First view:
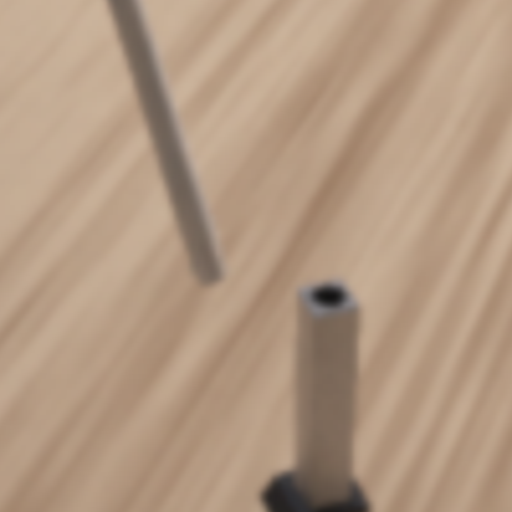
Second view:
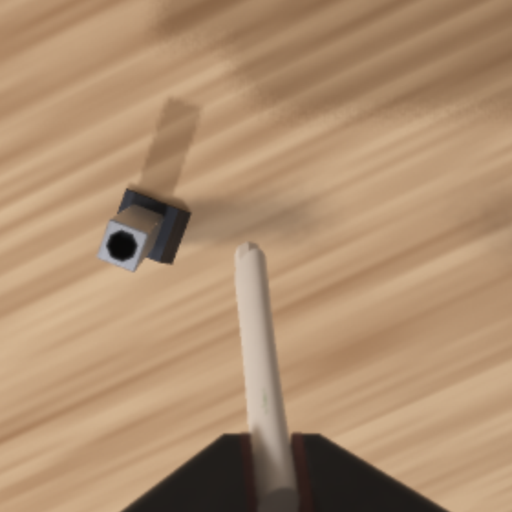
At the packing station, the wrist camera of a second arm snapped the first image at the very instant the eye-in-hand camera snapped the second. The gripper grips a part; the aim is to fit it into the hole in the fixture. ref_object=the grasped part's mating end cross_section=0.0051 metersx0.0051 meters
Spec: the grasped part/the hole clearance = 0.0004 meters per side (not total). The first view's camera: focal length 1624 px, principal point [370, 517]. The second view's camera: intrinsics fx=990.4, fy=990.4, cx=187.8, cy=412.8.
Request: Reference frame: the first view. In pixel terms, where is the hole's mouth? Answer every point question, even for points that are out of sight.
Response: [328, 296]

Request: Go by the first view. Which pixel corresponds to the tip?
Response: [212, 279]

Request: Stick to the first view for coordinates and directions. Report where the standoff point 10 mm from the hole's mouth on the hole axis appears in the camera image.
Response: [330, 249]

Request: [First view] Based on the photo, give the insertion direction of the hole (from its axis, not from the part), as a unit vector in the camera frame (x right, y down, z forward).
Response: [-0.05, 0.70, 0.71]

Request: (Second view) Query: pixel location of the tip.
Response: [248, 252]

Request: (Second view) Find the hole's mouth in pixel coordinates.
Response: [121, 245]

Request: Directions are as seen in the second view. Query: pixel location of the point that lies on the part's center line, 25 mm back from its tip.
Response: [255, 318]

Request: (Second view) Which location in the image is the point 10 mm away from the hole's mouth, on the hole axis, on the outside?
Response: [116, 251]

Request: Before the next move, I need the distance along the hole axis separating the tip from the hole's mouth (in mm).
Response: 17.2

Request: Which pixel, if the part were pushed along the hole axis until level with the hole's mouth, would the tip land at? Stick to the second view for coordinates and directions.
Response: [247, 242]

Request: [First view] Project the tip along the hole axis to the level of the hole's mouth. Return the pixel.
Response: [215, 363]

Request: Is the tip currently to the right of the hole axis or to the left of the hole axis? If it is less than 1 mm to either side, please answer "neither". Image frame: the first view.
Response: Left

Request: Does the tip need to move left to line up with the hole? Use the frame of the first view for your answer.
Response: No

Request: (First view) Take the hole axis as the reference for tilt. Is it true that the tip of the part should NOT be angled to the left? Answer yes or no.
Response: no

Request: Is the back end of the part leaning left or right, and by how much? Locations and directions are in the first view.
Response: Left, 15°

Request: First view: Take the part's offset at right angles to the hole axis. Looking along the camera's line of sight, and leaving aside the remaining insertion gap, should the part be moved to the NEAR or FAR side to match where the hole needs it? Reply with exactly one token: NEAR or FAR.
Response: FAR

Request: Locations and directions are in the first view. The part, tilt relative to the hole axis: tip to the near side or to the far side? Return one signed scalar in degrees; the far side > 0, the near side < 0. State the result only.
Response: -14

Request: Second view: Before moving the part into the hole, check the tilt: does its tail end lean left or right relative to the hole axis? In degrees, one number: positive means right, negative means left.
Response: 3

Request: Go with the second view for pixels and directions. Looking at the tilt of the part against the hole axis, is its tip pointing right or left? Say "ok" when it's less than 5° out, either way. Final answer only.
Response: ok
